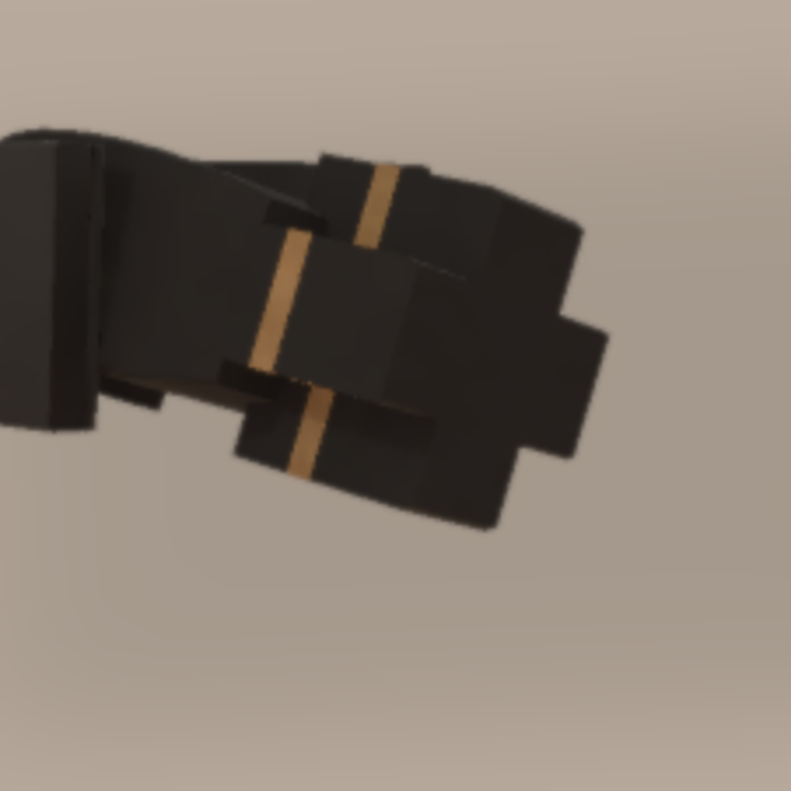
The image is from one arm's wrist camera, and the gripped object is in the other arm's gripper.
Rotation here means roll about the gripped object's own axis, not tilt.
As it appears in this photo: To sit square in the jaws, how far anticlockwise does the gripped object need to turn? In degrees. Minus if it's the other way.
13
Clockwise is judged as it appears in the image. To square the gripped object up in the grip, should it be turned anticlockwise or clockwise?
anticlockwise
